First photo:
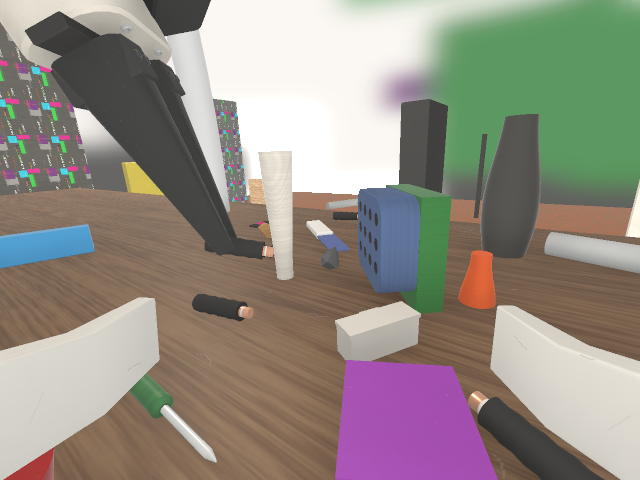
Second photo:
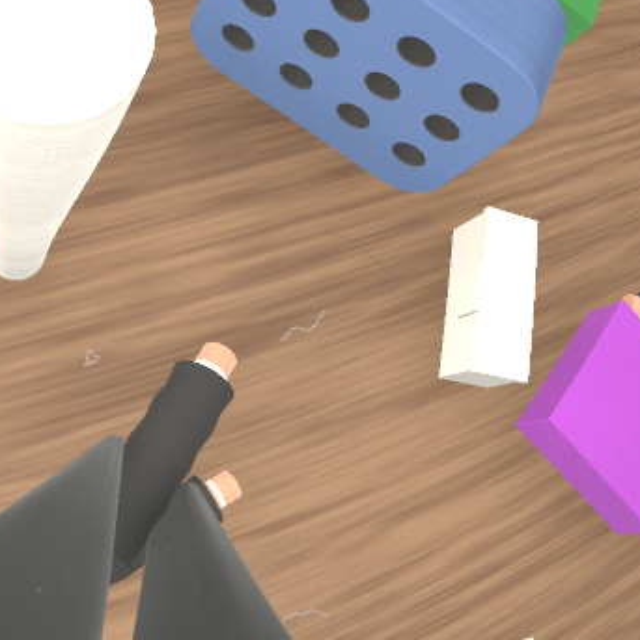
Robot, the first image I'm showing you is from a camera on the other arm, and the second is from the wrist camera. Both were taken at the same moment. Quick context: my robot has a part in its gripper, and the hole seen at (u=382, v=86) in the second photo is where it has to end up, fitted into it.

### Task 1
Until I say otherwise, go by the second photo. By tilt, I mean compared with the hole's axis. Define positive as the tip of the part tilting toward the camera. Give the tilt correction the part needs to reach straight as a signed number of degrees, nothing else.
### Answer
12.5
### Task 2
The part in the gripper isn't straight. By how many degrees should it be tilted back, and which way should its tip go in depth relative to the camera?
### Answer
12.5°, tip toward the camera
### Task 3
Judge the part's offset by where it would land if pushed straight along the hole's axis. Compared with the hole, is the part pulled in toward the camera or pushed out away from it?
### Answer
Pushed out
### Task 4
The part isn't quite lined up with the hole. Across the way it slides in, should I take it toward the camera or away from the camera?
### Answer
toward
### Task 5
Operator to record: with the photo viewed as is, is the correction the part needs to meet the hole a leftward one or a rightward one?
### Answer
Rightward
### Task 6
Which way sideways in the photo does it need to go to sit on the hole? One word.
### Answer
right
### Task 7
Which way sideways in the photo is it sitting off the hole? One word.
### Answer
left
